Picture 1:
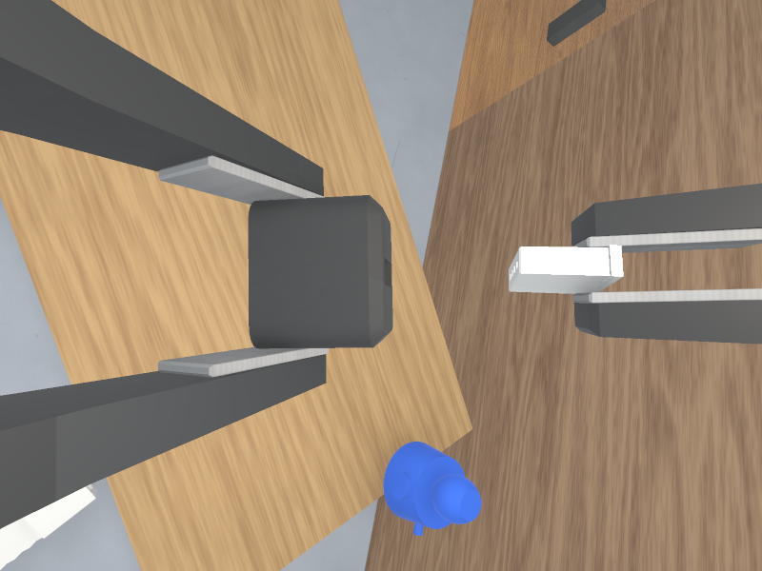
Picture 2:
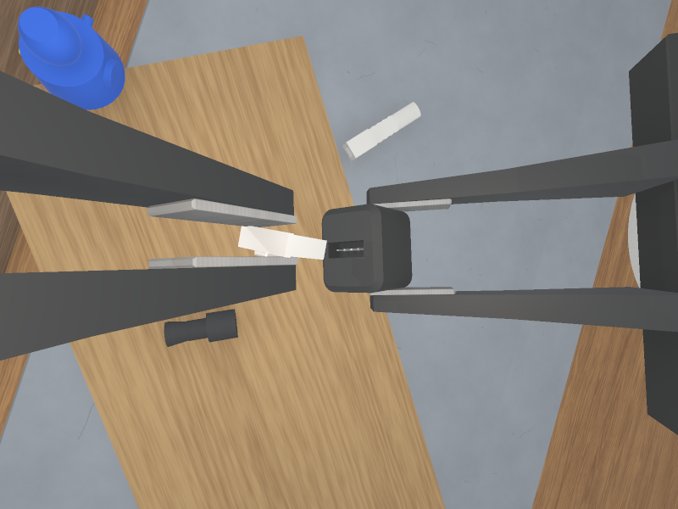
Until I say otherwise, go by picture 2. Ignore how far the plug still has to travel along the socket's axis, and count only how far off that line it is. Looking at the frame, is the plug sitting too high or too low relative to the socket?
Too high

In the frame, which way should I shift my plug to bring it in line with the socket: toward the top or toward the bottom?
bottom

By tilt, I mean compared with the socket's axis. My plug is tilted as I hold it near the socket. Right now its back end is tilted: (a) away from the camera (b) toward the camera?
b

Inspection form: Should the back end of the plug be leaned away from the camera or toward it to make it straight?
The back end should be leaned 3° away from the camera.

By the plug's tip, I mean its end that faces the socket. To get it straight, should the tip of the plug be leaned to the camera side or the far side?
Lean it 3° to the camera side.

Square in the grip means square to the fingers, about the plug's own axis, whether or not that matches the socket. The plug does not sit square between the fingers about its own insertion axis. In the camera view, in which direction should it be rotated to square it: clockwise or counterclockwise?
Counterclockwise

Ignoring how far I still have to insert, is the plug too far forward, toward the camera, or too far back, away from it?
It's too far forward.

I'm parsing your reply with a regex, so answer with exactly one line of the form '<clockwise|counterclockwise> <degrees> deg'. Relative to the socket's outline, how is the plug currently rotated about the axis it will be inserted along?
clockwise 12 deg

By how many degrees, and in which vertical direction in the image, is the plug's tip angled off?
4° down
